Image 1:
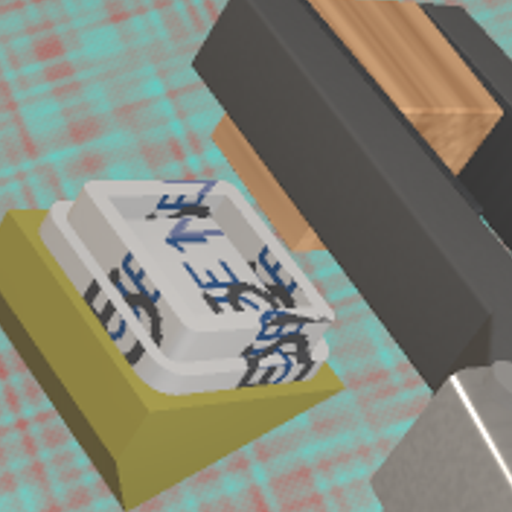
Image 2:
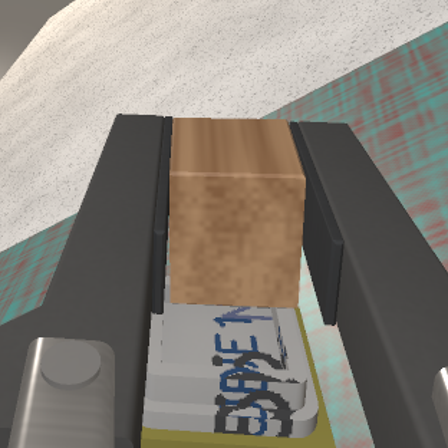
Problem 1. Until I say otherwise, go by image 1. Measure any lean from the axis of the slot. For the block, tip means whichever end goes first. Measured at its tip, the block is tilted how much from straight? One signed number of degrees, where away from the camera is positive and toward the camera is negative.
+3°

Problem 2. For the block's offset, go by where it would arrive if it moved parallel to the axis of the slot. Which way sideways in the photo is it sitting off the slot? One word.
right

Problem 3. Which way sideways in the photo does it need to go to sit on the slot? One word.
left

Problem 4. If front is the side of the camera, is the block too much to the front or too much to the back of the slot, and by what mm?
Too much to the front, 3.4 mm.
